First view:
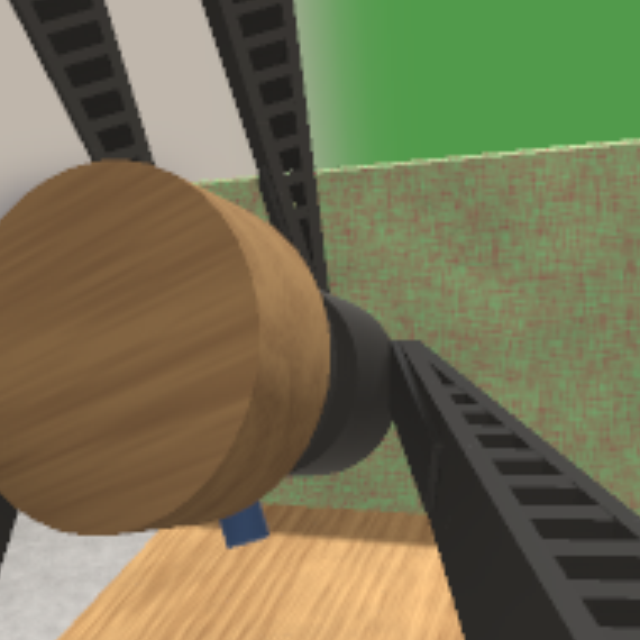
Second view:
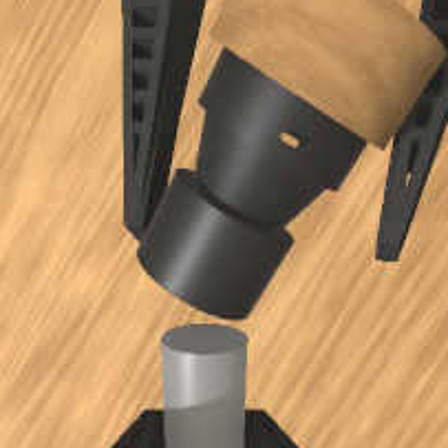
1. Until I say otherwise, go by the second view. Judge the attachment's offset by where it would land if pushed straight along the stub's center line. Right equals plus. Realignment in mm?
2.4 mm
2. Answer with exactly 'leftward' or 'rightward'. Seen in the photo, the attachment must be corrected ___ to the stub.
rightward
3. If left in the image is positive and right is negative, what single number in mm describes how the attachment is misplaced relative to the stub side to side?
+2.4 mm
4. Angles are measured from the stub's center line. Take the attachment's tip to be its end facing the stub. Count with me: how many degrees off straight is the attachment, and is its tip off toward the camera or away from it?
3.9 degrees, away from the camera.
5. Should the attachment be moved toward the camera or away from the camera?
toward the camera
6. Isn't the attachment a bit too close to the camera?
No
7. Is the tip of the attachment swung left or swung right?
It's swung left.
